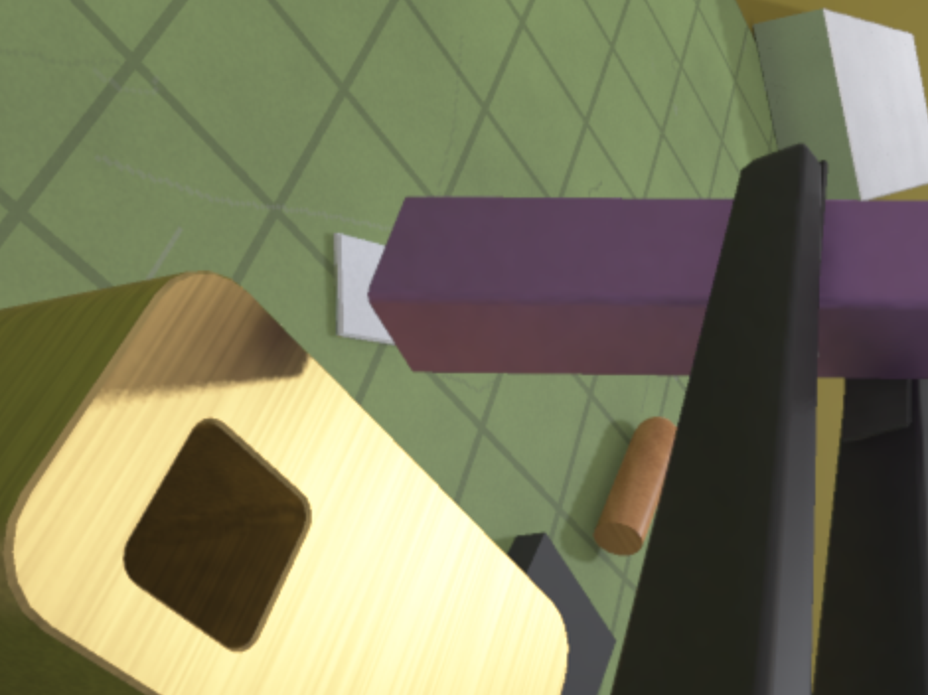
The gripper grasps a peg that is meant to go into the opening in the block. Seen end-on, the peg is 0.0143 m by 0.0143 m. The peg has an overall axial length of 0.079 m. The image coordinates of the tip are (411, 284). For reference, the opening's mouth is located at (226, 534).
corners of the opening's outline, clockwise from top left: (206, 411), (316, 508), (246, 657), (116, 566)
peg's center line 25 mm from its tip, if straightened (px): (621, 245)
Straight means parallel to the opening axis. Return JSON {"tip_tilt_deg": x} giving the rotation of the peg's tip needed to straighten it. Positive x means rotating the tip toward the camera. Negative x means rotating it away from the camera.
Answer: {"tip_tilt_deg": -11}
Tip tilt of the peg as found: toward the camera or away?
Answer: As found, the tip is tilted 11° toward the camera.
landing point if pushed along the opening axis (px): (342, 297)
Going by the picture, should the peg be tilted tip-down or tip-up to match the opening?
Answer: tip-down
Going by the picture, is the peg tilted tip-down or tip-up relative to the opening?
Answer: tip-up
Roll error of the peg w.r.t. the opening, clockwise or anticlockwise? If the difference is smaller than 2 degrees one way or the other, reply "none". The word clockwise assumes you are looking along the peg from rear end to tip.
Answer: anticlockwise
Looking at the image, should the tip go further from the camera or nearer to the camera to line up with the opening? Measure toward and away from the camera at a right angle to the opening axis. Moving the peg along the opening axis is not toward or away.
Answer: nearer
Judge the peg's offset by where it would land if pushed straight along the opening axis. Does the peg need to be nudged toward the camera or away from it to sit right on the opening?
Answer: Toward it
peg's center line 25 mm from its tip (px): (641, 287)
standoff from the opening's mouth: 8.8 mm
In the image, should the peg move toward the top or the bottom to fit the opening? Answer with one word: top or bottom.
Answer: bottom
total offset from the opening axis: 29.6 mm
